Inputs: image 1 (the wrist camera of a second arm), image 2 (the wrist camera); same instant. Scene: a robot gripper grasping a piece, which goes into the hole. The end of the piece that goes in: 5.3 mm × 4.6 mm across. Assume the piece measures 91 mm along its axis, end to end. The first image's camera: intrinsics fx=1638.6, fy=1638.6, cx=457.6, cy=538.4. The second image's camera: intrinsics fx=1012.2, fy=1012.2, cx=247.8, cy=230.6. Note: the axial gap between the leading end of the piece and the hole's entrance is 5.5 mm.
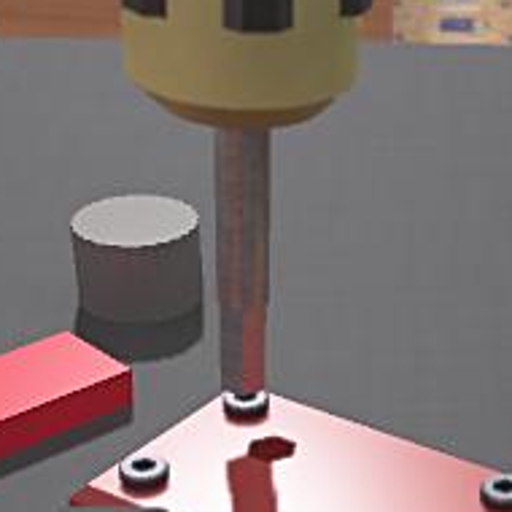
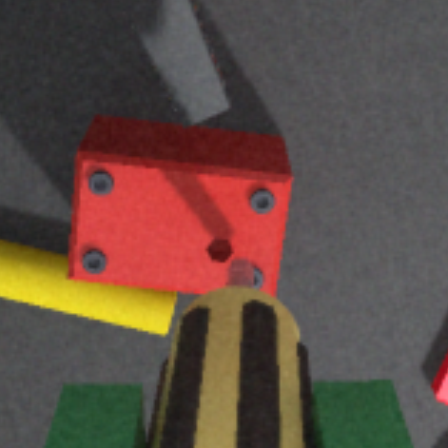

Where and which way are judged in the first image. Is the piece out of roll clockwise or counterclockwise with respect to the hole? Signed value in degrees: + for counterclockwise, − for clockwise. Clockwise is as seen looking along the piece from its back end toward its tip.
7

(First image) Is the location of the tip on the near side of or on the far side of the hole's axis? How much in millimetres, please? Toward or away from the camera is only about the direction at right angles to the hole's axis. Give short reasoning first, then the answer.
The first image: tip at (243, 385), hole at (271, 448)
The second image: tip at (240, 268), hole at (219, 250)
Let g be the gap along the axis, d the offset away from the first image's camera, and s the offset to the right in the first image
s ≈ -2.6 mm
In the first image it looks 6.6 mm out along the axis: 0.85 g + 0.52 d = 6.6
In the second image it looks 3.5 mm out along the axis: 0.35 g + 0.8 d + 0.5 s = 3.5
Solving: g = 5.6 mm, d = 3.6 mm
Final answer: 3.6 mm to the far side
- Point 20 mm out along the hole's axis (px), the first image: (264, 273)
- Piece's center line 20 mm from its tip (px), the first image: (242, 205)
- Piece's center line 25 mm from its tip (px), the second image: (237, 322)
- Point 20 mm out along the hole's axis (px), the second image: (219, 287)
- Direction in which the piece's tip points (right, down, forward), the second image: [0.01, -0.35, 0.94]
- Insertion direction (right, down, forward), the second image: [-0.02, -0.33, 0.94]
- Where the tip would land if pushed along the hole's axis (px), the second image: (240, 258)
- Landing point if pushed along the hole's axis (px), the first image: (245, 431)
